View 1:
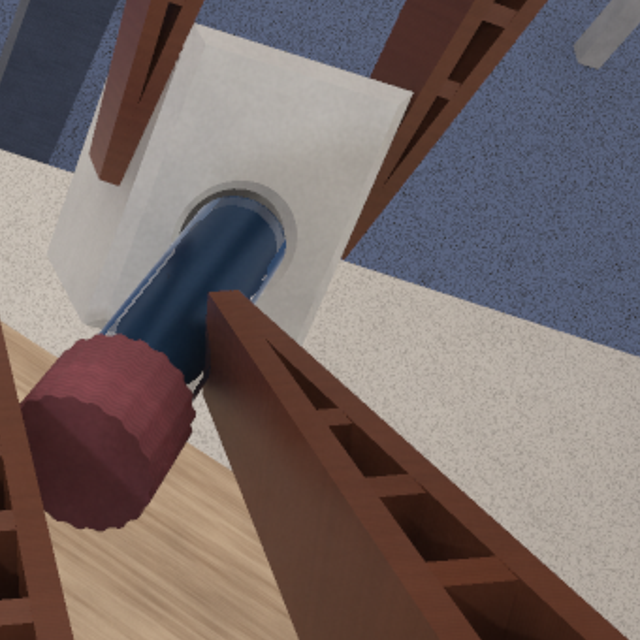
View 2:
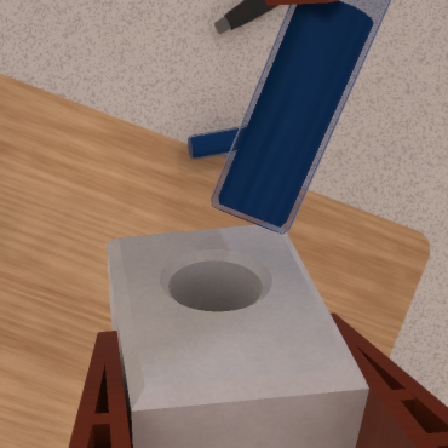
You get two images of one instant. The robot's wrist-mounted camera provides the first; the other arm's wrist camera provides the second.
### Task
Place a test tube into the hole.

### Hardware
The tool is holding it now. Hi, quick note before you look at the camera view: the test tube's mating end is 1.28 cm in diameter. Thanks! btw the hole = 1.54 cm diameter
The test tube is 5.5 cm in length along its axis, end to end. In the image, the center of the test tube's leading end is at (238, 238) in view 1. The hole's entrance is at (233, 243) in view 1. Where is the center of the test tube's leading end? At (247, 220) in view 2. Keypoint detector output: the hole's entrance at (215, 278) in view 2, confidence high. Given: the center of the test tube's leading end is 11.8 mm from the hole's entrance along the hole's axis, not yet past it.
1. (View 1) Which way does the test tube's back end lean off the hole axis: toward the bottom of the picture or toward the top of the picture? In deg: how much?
12 deg down
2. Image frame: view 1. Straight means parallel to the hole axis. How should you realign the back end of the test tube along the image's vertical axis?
Tilt it up
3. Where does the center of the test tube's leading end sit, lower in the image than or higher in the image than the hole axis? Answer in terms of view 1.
Higher
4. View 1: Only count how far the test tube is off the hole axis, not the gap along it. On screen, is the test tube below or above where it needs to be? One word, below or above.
above
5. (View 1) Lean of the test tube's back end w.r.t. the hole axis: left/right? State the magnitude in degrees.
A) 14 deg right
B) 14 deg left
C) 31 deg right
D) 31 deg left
D
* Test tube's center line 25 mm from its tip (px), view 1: (176, 323)
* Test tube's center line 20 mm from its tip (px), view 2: (303, 88)
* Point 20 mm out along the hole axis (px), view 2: (220, 164)
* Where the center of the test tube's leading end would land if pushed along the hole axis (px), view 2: (242, 285)
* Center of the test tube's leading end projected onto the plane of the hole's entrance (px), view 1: (215, 219)
